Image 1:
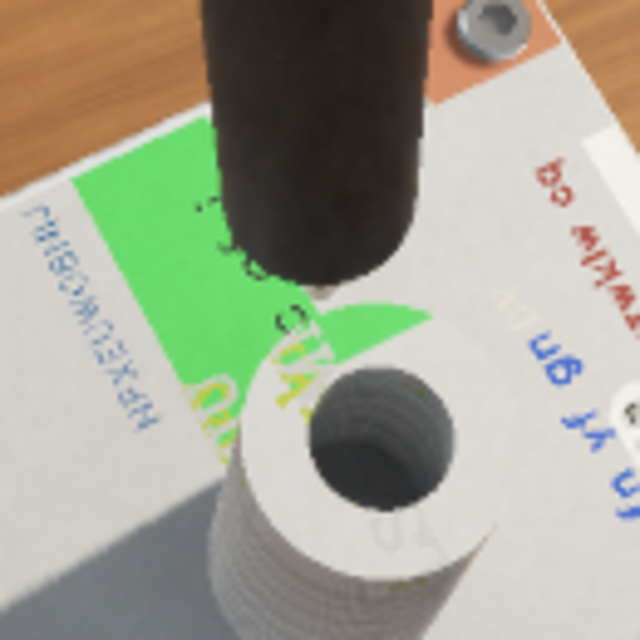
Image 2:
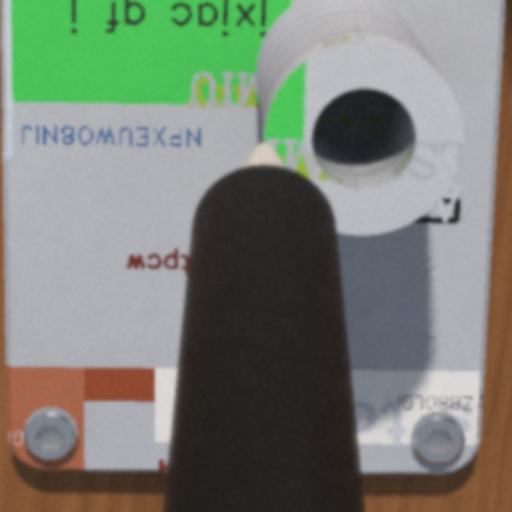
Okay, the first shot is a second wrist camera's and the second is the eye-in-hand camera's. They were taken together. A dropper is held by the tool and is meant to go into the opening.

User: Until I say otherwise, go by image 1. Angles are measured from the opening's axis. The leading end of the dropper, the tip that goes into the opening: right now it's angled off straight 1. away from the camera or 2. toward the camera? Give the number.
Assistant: 1
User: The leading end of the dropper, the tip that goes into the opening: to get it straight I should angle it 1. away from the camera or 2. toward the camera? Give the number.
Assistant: 2
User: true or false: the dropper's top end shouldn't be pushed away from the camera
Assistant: false
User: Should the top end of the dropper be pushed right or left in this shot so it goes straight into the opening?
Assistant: Right.
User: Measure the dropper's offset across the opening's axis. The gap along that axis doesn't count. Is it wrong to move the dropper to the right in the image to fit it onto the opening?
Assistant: No
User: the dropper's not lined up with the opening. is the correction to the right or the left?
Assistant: to the right
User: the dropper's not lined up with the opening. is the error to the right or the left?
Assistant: to the left
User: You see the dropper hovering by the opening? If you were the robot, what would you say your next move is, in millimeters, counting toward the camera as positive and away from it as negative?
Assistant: +7 mm
